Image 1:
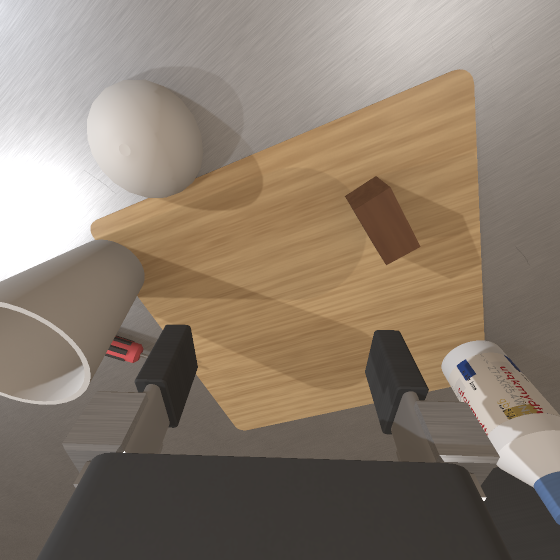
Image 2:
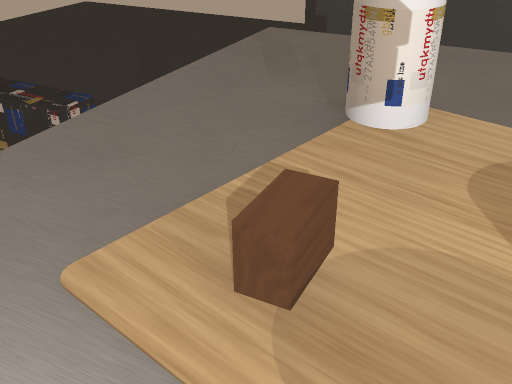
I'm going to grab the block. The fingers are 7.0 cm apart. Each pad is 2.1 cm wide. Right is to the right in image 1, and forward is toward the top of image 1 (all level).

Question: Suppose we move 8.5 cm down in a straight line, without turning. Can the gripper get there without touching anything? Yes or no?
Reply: Yes
